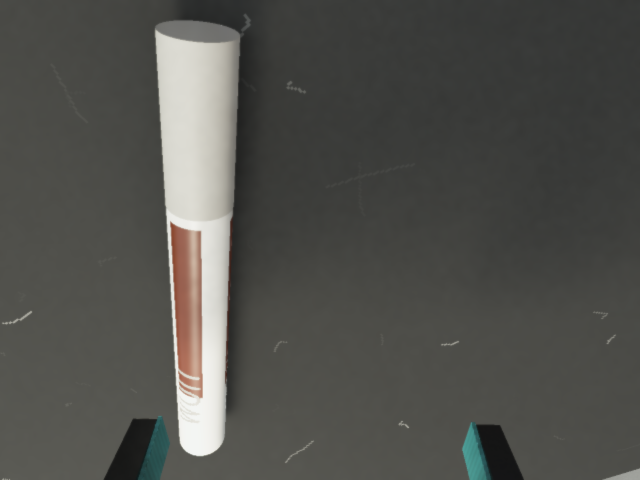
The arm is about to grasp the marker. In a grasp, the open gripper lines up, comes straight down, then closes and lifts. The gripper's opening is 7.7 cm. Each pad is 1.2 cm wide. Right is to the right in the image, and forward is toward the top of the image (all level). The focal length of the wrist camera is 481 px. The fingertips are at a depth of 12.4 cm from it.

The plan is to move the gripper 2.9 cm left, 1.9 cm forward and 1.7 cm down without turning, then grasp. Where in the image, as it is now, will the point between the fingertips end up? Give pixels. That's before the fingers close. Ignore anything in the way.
(206, 332)

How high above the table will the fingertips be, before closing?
2.1 cm

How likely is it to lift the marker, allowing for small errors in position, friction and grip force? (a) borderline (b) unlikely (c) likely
b
